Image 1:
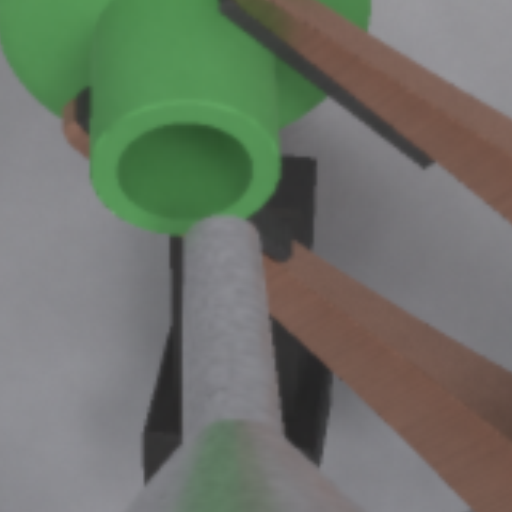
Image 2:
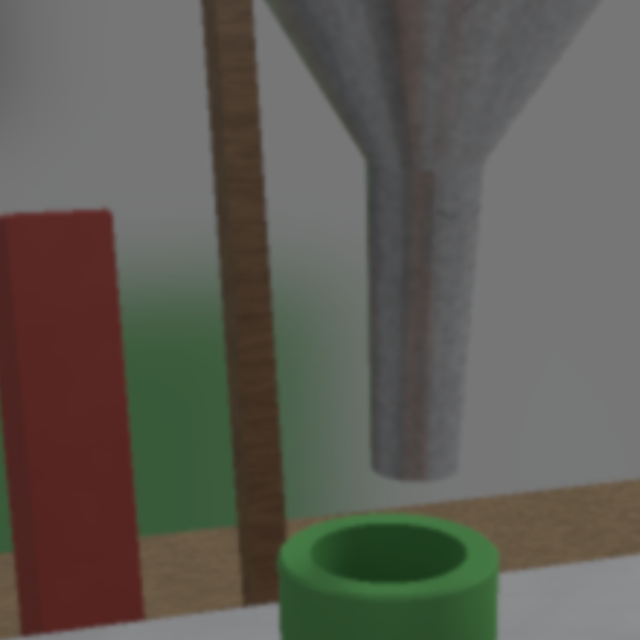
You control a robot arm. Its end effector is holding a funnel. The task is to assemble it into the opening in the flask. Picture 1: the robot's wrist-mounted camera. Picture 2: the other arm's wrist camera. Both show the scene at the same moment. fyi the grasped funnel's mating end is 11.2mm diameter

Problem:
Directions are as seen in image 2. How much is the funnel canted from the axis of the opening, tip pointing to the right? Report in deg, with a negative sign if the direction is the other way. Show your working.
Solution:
Tip at [415, 466]
30 mm back along its center line: [425, 164]
If it were straight, that would be at [418, 164]
The difference has a component of 7.1 px to the right
At about 10.69 px/mm, that's 7.1 / 10.69 = 0.7 mm
Its back end leans asin(0.7 / 30) = 1° that way, so its tip points to the left
Final answer: -1

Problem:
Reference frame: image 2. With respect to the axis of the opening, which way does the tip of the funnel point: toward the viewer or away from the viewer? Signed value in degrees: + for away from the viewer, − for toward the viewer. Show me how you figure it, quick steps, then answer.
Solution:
Tip at [415, 466]
30 mm back along its center line: [425, 164]
If it were straight, that would be at [418, 164]
The difference has a component of 0.3 px toward the viewer
At about 1.81 px/mm, that's 0.3 / 1.81 = 0.2 mm
Its back end leans asin(0.2 / 30) = 0° that way
Final answer: 0

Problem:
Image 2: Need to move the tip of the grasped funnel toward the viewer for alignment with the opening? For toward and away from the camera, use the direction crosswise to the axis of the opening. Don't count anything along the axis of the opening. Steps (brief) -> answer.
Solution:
Image 2: tip at [415, 466], opening at [388, 551]
Image 1: tip at [221, 241], opening at [184, 172]
Let g be the gap along the axis, d the offset away from image 2's camera, and s the offset to the right in image 2
s ≈ 2.7 mm
In image 2 it looks 8.6 mm out along the axis: 0.92 g + 0.38 d = 8.6
In image 1 it looks 8.1 mm out along the axis: 0.72 g - 0.51 d - 0.47 s = 8.1
Solving: g = 10.7 mm, d = -3.3 mm
Final answer: no

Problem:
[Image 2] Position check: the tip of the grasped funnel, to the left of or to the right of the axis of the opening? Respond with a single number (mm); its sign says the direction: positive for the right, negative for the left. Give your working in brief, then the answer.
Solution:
Tip at [415, 466], opening at [388, 551]
Gap along the axis ≈ 10.7 mm
Pushed straight in, it lands at [414, 564]
Its miss has a component of 25.9 px to the right
Scale that way ≈ 9.61 px/mm
Offset = 25.9 / 9.61 = 2.7 mm
Final answer: 2.7

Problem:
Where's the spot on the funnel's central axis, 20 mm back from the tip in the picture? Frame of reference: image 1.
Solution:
[229, 374]

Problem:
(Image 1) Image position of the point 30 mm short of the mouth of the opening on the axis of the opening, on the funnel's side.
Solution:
[187, 368]

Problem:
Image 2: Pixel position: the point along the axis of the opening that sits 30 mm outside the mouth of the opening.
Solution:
[389, 269]

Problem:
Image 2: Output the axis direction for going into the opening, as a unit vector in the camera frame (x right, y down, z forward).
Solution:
[0.01, 0.92, 0.38]

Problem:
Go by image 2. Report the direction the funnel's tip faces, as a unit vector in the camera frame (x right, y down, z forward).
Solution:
[-0.01, 0.92, 0.39]

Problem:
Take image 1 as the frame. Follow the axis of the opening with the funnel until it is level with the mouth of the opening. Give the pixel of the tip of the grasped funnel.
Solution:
[219, 175]

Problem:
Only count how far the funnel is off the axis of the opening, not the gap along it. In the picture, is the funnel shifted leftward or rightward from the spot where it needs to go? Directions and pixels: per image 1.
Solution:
It's shifted rightward.
